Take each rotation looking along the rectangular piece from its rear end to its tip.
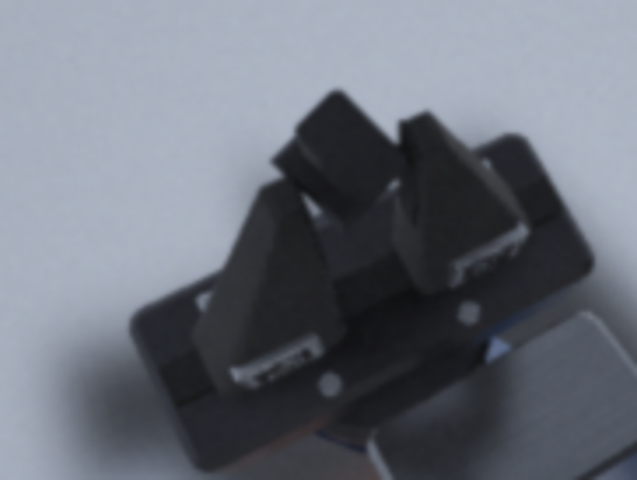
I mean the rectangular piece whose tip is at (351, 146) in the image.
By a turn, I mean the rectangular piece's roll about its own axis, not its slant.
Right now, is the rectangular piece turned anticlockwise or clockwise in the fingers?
clockwise

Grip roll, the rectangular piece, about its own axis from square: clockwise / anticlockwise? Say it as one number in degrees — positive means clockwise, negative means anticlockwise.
19.5
